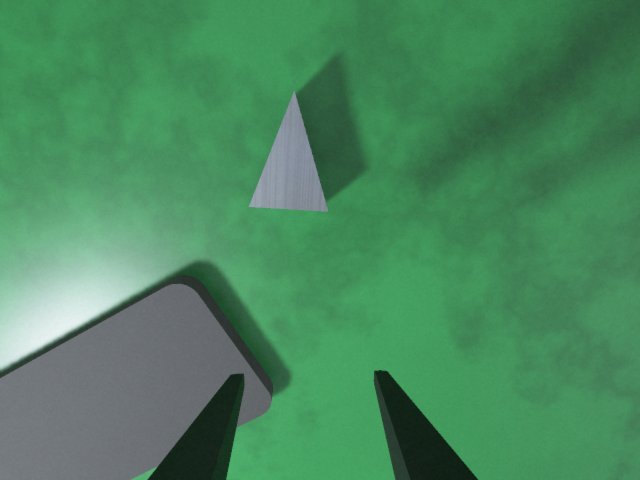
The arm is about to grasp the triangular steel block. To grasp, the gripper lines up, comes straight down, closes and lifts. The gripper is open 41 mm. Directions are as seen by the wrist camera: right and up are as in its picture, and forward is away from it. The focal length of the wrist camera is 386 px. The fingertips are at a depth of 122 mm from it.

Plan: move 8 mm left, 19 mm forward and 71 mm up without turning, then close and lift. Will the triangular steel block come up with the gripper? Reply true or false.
false

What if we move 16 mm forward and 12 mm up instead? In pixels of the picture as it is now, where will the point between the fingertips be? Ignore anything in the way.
(310, 326)

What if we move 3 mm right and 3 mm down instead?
(317, 388)
